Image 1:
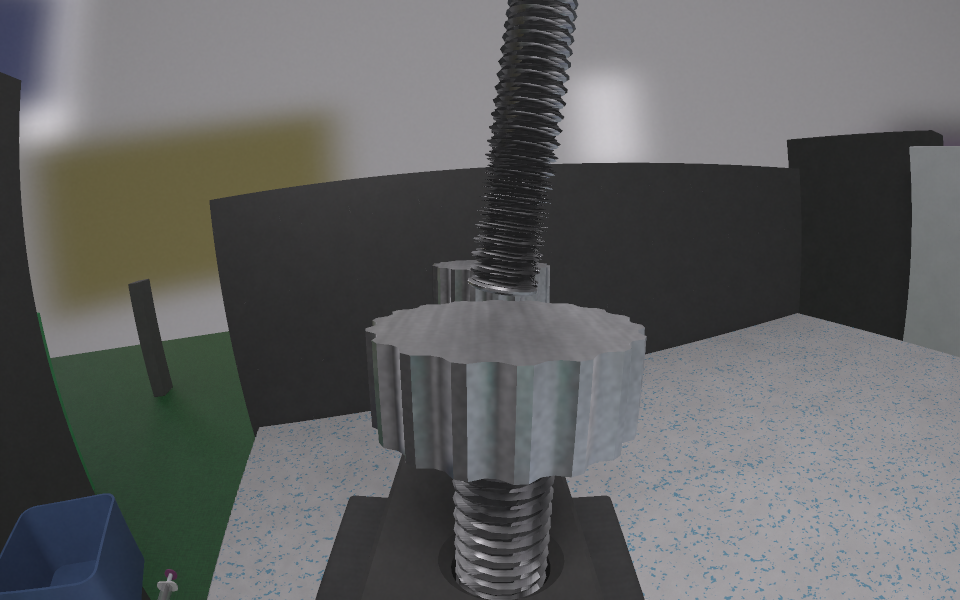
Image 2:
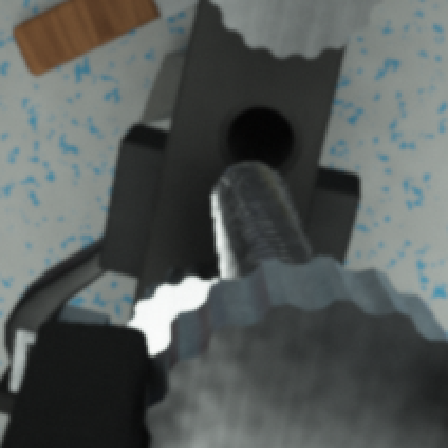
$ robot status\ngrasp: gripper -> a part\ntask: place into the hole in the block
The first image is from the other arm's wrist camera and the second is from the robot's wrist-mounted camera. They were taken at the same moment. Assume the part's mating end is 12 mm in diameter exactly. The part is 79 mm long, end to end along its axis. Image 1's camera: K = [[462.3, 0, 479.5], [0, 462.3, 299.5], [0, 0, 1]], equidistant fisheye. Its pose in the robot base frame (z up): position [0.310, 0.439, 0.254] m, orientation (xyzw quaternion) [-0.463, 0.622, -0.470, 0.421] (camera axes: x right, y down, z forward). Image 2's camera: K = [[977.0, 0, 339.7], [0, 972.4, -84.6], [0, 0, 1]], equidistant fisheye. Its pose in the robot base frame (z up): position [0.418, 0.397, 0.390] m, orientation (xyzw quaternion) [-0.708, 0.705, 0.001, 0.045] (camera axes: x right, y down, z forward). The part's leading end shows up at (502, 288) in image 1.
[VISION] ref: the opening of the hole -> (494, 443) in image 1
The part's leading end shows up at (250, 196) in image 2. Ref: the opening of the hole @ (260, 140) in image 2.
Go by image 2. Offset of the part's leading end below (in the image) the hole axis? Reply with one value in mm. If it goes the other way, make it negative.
4.3

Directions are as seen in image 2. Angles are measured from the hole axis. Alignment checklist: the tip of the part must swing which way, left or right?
right

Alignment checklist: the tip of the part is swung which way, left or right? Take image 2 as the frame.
left

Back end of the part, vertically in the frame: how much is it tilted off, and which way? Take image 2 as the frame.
4°, down
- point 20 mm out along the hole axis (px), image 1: (495, 343)
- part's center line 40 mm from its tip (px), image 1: (536, 52)
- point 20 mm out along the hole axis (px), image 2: (254, 158)
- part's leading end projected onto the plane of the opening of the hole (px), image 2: (260, 162)
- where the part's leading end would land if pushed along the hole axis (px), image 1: (500, 453)
